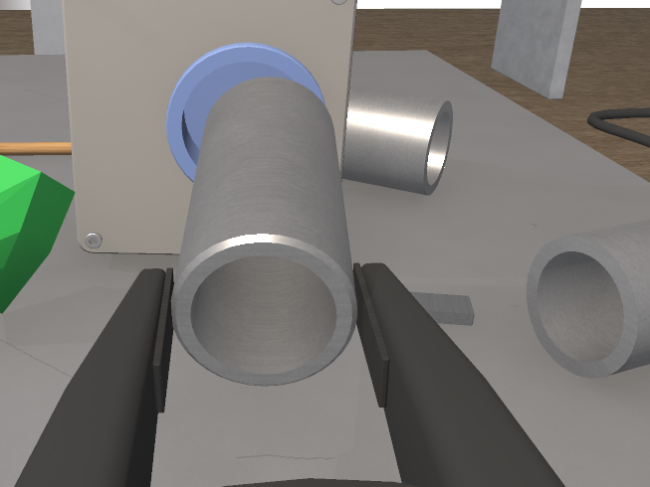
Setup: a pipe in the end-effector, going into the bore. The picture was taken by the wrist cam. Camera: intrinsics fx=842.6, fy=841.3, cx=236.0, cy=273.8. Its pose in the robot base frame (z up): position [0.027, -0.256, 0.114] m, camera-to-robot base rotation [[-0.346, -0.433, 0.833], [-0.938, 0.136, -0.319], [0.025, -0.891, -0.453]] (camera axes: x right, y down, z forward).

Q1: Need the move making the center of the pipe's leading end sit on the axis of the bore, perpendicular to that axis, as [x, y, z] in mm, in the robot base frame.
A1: [2.2, 6.0, 1.5]

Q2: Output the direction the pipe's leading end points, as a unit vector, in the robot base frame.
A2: [0.92, -0.38, 0.11]

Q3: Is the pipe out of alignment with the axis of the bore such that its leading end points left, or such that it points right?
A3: Right

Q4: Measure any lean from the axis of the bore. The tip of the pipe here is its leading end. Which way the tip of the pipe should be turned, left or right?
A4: It should be turned to the left.

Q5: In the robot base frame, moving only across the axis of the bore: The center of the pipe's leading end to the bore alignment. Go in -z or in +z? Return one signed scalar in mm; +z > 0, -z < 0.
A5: 1.5

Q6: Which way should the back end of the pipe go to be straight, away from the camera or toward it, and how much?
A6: Toward the camera, 6 degrees.

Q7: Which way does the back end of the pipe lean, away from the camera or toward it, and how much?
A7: Away from the camera, 6 degrees.

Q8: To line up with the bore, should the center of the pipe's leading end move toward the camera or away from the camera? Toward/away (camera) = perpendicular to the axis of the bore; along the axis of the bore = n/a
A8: Toward

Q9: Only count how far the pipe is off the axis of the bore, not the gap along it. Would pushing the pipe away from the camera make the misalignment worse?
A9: Yes

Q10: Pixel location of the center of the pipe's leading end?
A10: (268,139)

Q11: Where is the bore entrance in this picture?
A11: (247,127)

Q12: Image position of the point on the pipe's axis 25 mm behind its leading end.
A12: (267,177)

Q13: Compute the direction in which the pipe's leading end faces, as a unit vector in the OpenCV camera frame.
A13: [0.04, -0.54, 0.84]

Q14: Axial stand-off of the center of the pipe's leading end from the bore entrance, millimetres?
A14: 7.2 mm

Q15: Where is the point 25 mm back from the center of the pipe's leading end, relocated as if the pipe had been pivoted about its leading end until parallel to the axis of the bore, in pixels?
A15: (272,168)
